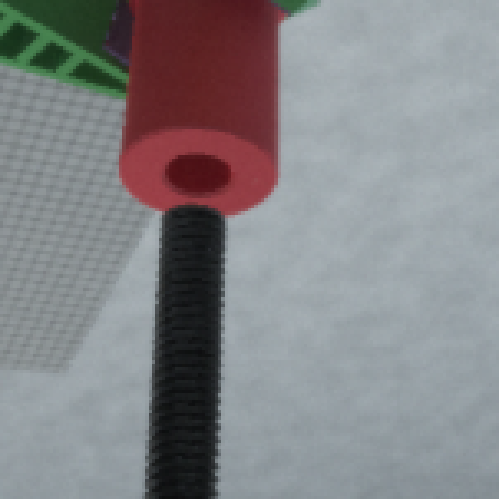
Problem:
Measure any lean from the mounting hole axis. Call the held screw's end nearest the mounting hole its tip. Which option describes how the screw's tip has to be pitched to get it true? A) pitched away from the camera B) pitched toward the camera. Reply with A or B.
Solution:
A

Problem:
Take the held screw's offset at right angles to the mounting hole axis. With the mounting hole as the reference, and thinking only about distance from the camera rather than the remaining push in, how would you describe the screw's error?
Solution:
Closer to the camera than the target

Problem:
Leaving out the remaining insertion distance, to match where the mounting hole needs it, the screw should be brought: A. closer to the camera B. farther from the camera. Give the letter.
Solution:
B
